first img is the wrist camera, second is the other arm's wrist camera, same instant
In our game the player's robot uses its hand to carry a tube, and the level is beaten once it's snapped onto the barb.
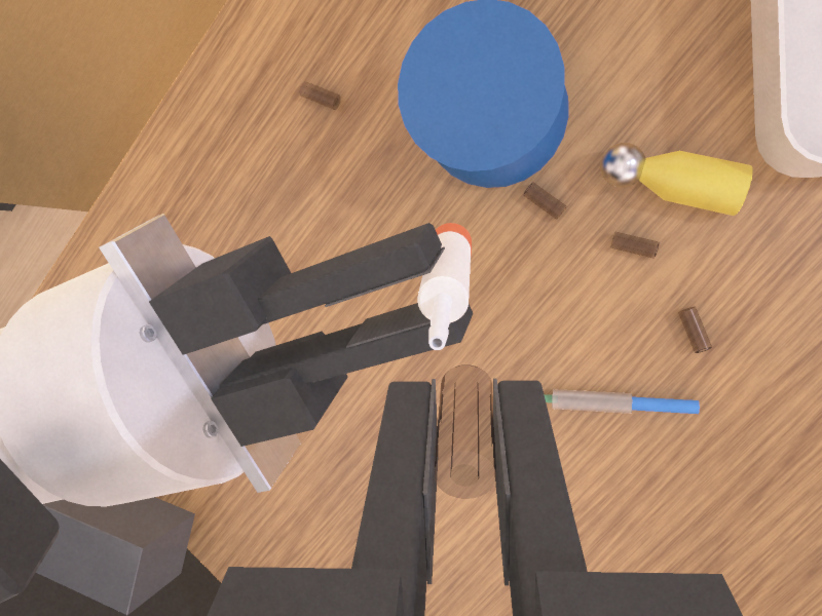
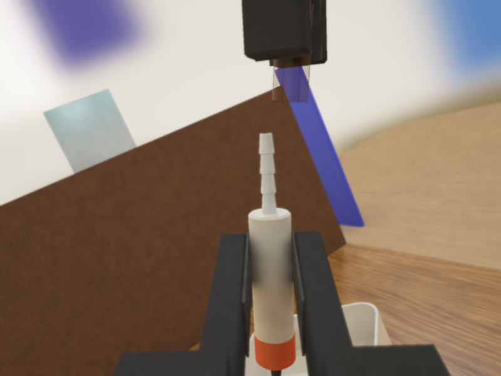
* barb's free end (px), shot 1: (437,343)
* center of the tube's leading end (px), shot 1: (466,385)
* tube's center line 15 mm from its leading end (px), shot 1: (465,434)
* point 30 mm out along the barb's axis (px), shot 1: (425,425)
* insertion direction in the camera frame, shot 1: [0.10, -0.39, 0.92]
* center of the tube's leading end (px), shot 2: (290,102)
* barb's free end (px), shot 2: (266,133)
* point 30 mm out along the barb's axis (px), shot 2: (261,17)
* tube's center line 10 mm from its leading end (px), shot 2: (291,64)
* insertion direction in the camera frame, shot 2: [0.05, 0.98, 0.19]
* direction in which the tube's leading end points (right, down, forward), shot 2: [-0.03, 0.98, 0.21]
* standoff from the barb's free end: 8.2 mm
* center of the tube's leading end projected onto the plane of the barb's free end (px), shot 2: (290,131)
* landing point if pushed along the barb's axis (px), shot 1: (467,365)
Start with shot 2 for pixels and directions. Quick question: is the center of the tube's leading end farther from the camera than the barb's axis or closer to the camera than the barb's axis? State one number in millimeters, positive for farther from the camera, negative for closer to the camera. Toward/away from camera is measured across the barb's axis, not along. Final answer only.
3.9
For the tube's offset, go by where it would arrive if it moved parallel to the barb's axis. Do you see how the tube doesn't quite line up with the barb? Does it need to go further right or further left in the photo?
It needs to go further left.
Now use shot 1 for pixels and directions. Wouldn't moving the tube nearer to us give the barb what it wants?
Yes
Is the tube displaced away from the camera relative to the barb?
Yes
